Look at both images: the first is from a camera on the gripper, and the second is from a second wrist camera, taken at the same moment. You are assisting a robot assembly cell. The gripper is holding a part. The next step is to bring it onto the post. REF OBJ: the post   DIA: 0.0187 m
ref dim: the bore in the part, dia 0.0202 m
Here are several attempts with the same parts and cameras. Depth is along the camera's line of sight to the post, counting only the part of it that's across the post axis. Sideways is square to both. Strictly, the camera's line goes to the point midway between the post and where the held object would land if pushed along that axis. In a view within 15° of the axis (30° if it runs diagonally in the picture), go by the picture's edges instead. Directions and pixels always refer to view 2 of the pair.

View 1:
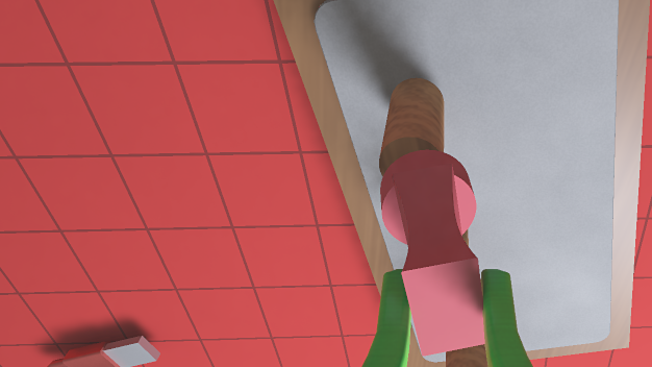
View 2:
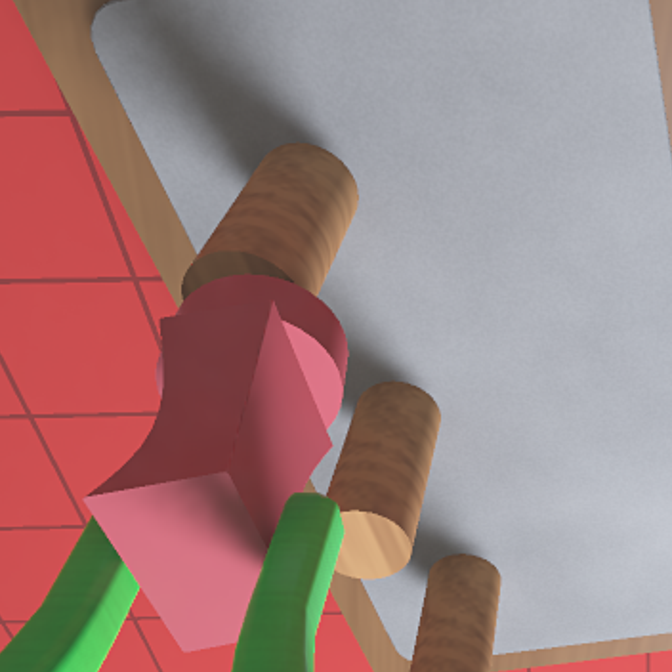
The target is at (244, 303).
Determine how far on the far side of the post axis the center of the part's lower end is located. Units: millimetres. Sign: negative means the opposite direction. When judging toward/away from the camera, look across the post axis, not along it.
+0.1

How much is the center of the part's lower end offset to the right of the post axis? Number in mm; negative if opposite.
+5.1
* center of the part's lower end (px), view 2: (262, 345)
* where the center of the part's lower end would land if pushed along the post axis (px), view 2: (275, 319)

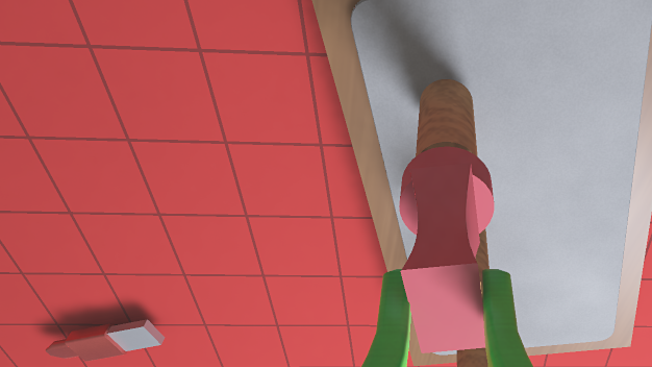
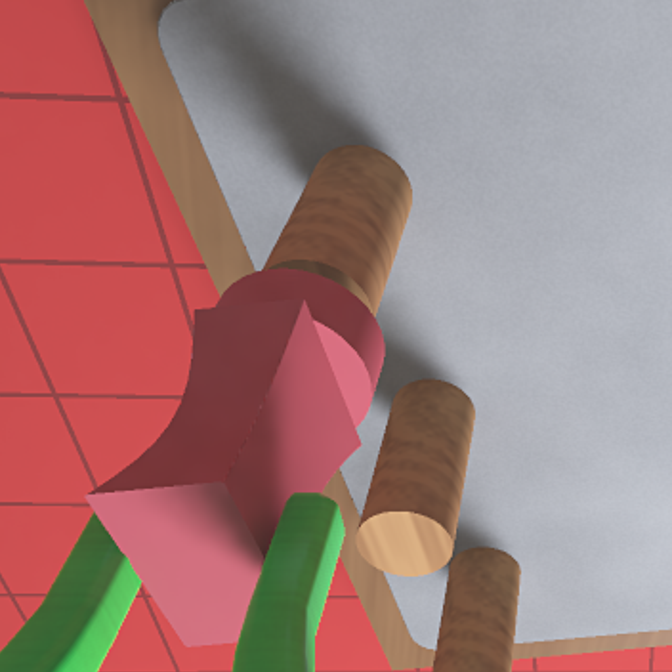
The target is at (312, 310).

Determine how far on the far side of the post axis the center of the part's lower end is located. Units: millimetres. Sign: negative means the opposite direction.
0.0

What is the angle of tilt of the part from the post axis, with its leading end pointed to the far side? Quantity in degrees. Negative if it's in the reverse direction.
0

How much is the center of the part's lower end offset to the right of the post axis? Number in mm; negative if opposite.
0.0
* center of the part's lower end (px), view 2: (300, 338)
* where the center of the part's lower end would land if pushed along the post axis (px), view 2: (312, 310)

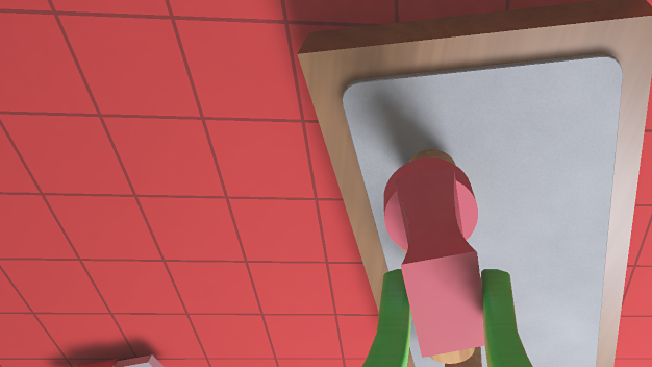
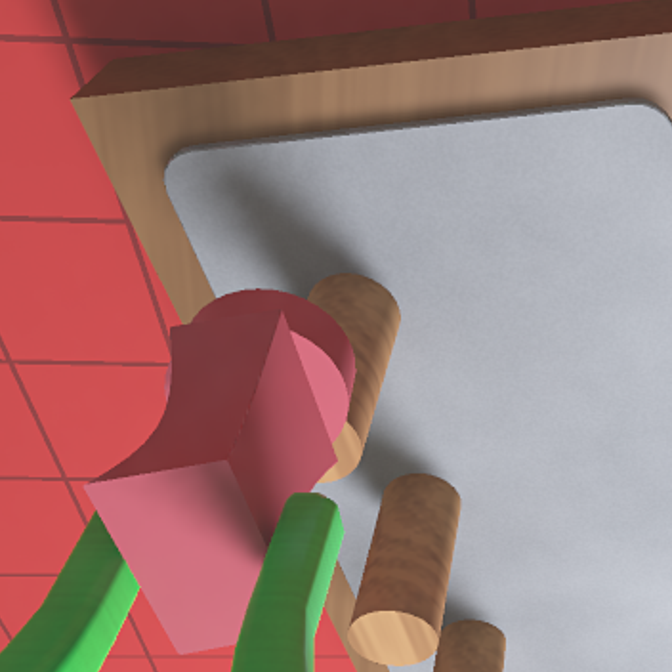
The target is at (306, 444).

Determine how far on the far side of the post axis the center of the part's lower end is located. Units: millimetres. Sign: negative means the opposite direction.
-19.5

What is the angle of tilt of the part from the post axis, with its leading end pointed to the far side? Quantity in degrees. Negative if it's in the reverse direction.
+9

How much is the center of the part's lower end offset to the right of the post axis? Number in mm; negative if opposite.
-9.8
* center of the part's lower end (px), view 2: (271, 361)
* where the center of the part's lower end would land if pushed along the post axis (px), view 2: (280, 341)

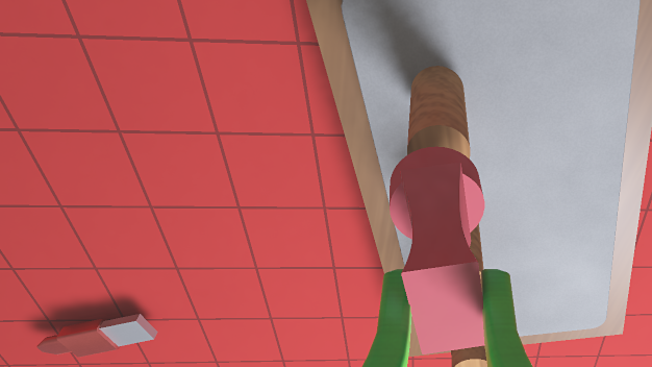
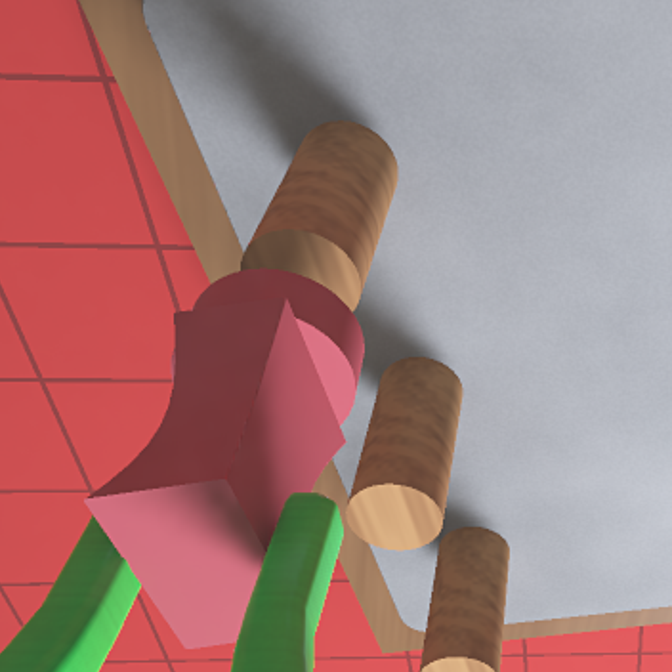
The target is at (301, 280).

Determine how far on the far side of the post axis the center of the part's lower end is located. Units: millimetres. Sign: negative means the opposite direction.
+2.9
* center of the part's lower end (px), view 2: (279, 338)
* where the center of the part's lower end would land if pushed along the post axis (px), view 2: (297, 295)

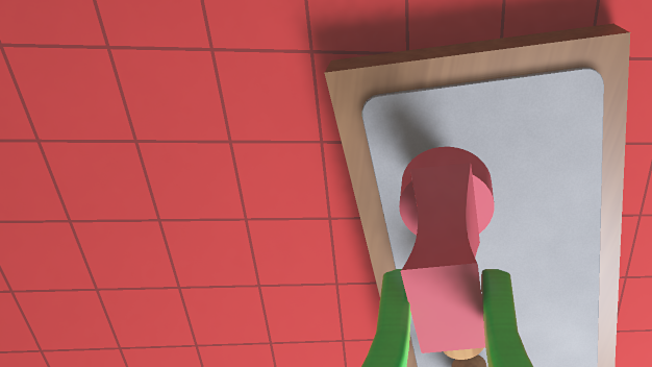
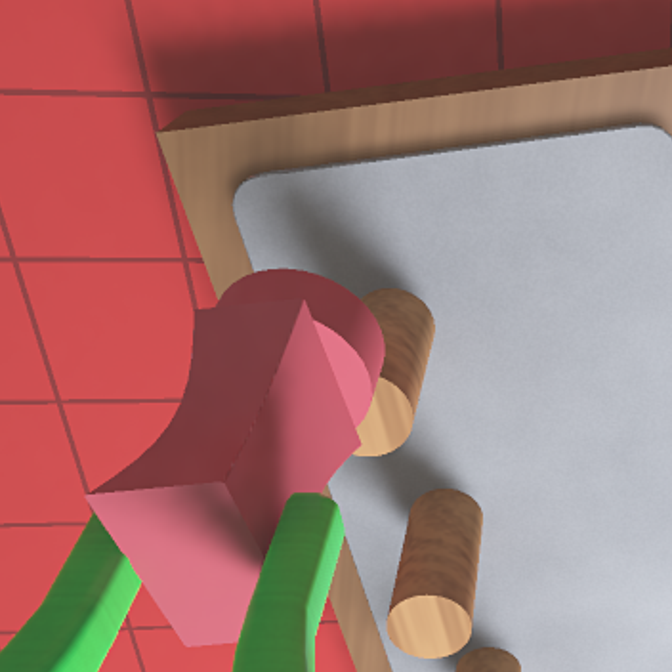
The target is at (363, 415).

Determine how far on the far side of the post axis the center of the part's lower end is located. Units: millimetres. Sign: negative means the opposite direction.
-26.2

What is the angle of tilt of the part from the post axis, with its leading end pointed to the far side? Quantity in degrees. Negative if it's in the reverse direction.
-10

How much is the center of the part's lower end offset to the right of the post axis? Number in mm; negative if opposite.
-14.2
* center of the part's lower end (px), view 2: (300, 338)
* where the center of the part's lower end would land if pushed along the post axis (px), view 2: (335, 271)

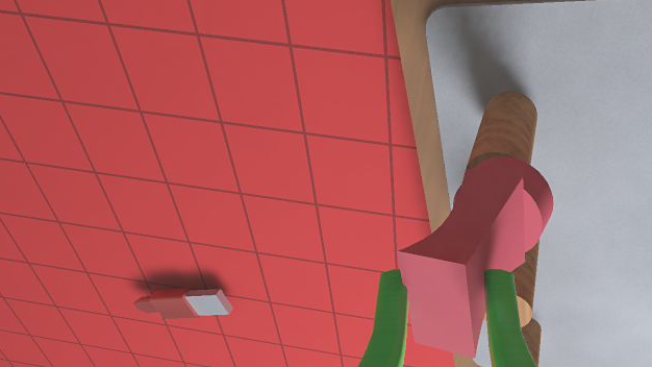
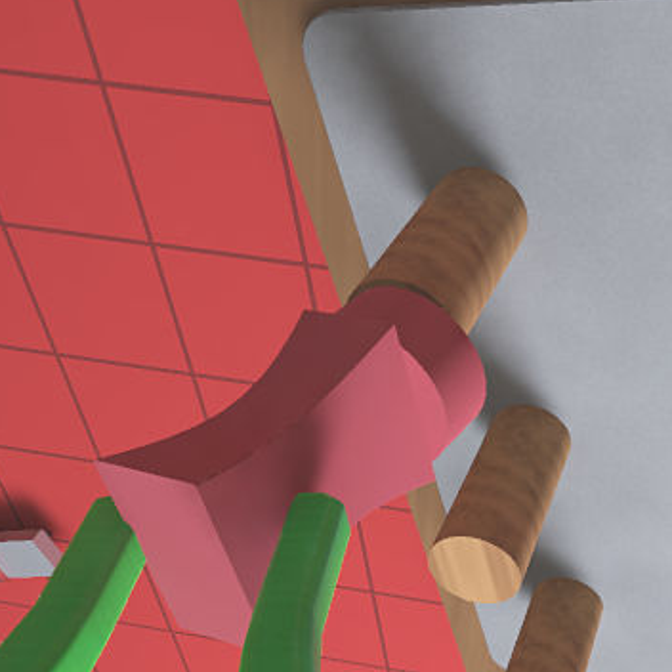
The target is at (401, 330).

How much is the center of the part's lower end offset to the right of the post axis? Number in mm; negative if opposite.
+4.2
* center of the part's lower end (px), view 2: (415, 360)
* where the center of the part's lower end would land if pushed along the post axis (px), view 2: (431, 334)
